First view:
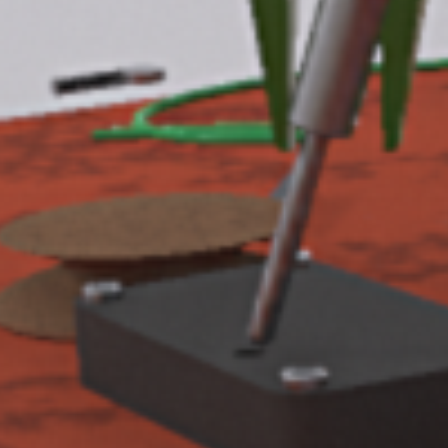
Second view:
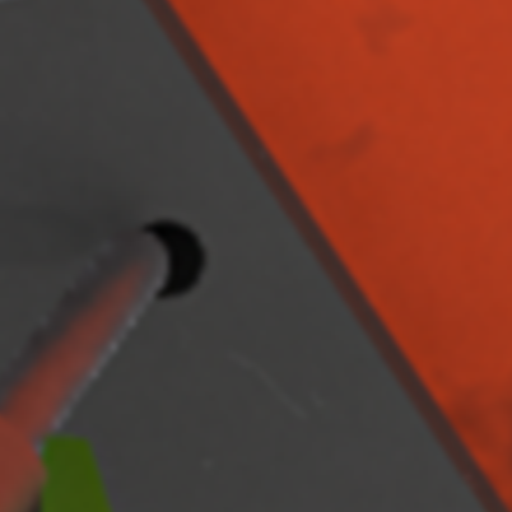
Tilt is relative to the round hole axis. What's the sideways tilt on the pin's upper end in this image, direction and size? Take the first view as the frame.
Right, 19°
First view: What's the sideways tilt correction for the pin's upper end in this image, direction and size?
Left, 19°
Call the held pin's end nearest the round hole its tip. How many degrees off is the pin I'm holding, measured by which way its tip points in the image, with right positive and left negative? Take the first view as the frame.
-19°
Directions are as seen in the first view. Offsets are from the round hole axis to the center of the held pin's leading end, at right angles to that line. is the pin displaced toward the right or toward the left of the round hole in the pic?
toward the right
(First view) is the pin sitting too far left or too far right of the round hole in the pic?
too far right
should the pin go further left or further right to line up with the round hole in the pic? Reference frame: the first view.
further left
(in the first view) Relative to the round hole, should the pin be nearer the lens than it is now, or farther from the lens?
Farther
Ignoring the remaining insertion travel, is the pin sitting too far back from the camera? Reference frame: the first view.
No.
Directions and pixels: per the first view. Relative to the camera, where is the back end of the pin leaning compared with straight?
Toward the camera
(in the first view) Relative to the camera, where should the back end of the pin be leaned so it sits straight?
Away from the camera
